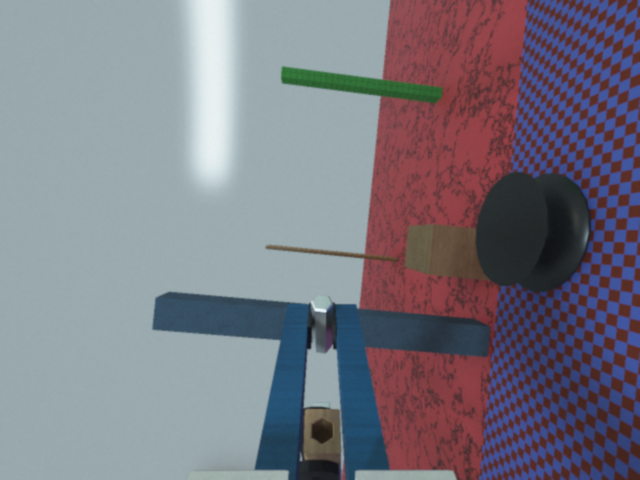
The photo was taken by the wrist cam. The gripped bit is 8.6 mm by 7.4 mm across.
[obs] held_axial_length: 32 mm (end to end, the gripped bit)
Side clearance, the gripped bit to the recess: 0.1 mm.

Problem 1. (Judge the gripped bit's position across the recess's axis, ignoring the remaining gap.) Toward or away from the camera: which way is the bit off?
Away from the camera
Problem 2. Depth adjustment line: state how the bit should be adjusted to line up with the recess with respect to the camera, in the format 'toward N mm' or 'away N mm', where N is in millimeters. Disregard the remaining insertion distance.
toward 34 mm
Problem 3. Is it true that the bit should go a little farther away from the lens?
No
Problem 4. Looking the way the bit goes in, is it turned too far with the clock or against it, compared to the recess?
Against it
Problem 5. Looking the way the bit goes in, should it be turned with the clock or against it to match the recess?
With it
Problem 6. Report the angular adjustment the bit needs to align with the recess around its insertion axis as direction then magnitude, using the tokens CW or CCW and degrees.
CW 21
